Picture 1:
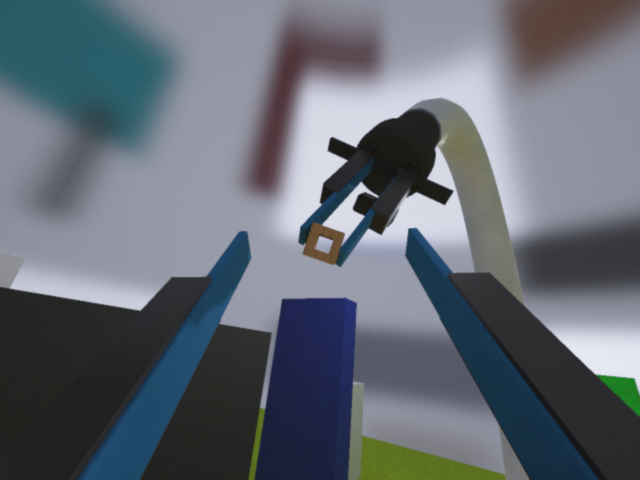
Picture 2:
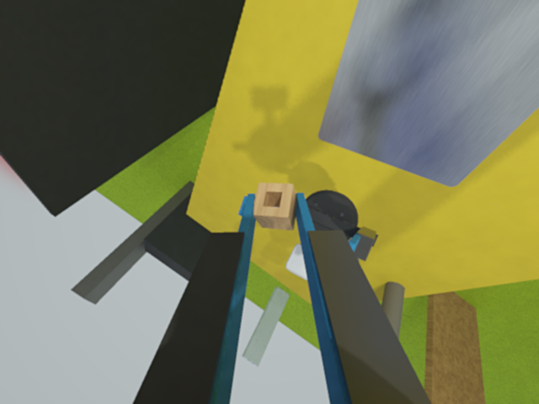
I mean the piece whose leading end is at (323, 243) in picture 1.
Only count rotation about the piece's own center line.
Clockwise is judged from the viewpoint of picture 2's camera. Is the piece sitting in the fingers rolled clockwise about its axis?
yes
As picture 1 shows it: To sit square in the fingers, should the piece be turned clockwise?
yes
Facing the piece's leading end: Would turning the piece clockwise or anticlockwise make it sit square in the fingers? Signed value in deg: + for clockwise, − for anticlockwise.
10.7
